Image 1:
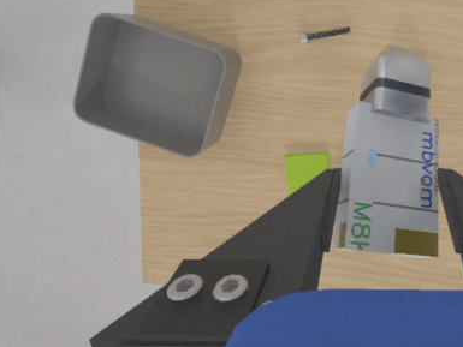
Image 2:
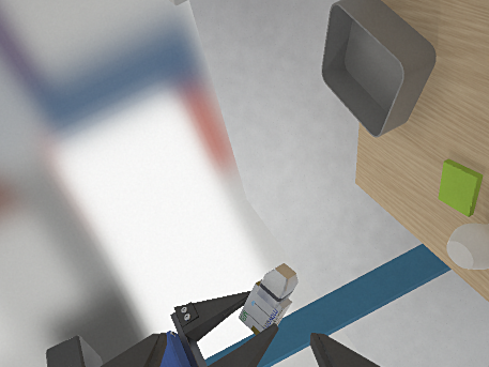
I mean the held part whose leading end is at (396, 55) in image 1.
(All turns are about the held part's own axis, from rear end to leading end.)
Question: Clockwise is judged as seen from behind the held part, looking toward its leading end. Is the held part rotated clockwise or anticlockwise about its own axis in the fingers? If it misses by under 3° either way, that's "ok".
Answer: Clockwise
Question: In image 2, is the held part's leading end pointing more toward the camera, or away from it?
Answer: Toward
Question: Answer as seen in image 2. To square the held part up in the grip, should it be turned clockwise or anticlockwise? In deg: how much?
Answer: Clockwise, 22.1°
